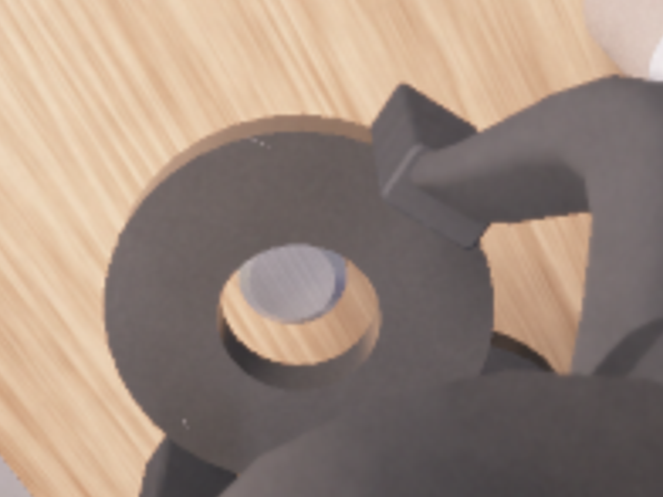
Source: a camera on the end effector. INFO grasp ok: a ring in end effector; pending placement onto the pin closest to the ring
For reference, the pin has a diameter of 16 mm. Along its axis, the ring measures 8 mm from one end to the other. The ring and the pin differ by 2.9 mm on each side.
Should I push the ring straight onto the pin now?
Yes. It's lined up and straight, so guide it straight on.

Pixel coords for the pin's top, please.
(292, 281)

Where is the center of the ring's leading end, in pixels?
(299, 296)

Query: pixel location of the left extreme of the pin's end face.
(249, 280)

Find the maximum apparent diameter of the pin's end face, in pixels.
85 px

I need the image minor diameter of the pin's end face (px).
77 px

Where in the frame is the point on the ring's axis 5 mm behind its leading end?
(299, 311)

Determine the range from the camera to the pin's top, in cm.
16.8 cm

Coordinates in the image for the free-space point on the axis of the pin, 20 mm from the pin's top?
(290, 345)

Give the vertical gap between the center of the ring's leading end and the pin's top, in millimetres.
7 mm

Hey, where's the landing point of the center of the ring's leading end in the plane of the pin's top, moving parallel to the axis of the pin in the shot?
(299, 276)
